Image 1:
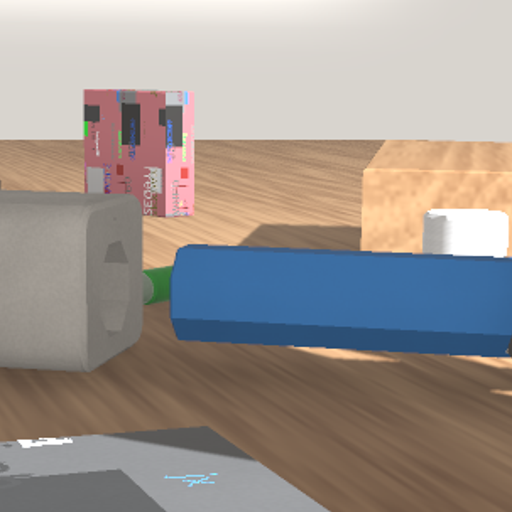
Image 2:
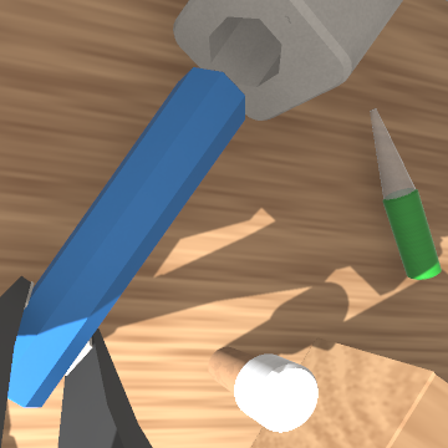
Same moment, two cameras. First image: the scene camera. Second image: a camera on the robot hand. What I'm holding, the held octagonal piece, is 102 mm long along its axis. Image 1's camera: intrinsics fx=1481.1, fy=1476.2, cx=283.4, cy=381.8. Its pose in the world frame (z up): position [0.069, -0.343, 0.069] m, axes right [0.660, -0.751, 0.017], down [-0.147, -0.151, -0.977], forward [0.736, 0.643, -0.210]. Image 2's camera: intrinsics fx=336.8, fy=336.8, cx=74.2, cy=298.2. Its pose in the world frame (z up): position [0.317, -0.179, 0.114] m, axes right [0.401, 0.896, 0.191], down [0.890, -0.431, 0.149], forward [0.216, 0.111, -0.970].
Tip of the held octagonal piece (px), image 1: (181, 291)
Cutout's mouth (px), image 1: (115, 288)
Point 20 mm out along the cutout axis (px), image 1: (200, 292)
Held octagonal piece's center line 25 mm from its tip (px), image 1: (290, 296)
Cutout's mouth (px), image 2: (243, 54)
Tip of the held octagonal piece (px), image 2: (211, 99)
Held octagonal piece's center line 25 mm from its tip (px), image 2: (161, 169)
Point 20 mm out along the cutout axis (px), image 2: (203, 111)
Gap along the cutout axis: 1.56 cm
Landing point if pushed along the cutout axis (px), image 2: (243, 54)
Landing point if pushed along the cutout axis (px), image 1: (115, 288)
